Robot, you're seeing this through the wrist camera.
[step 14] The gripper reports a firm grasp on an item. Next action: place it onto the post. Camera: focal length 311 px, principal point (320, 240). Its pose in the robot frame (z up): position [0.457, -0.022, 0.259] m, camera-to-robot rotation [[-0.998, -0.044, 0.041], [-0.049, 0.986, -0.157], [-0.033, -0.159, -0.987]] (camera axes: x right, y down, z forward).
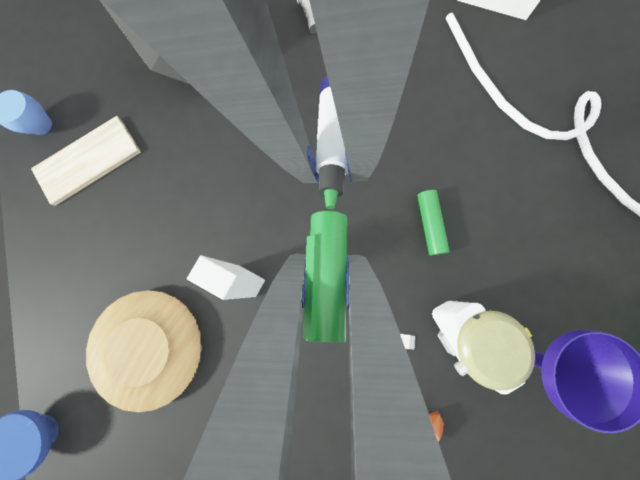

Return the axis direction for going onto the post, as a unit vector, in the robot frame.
[0.00, -0.99, -0.14]
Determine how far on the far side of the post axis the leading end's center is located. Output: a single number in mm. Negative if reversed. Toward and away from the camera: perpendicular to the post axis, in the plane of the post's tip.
+4.0
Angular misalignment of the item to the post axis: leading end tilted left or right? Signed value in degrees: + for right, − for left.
-1
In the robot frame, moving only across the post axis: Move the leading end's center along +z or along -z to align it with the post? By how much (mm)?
+z, 4.0 mm
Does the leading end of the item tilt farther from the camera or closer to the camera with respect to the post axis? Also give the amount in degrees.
closer, 1 degree
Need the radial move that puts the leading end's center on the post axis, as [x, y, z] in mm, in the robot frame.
[-0.4, -0.6, 4.0]
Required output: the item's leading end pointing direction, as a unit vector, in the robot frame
[0.02, -0.99, -0.12]
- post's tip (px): (330, 207)
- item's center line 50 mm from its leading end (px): (325, 339)
